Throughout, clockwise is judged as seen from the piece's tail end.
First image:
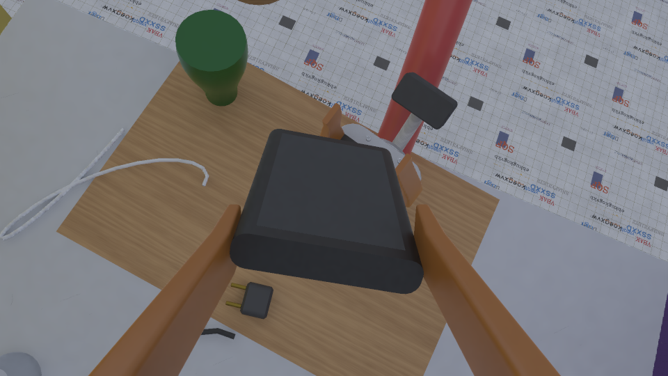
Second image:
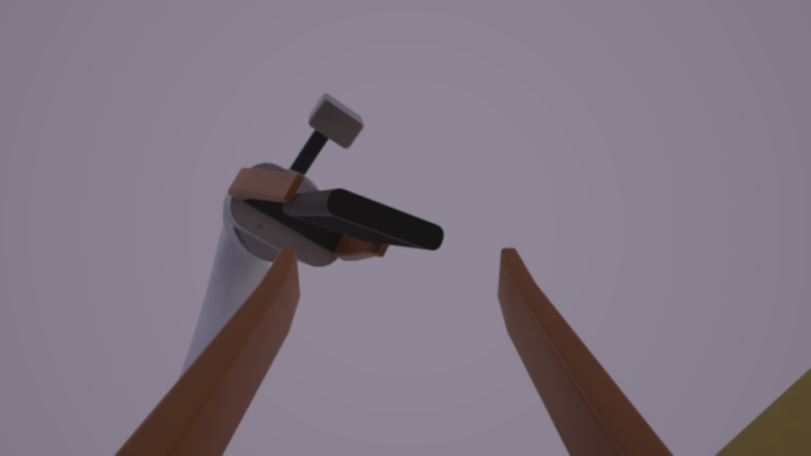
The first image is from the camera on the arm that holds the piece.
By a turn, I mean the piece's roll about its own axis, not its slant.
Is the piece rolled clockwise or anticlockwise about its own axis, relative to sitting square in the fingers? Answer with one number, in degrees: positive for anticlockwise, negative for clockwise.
-11

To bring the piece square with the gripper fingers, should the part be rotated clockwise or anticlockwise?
Anticlockwise

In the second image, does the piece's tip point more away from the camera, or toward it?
Toward
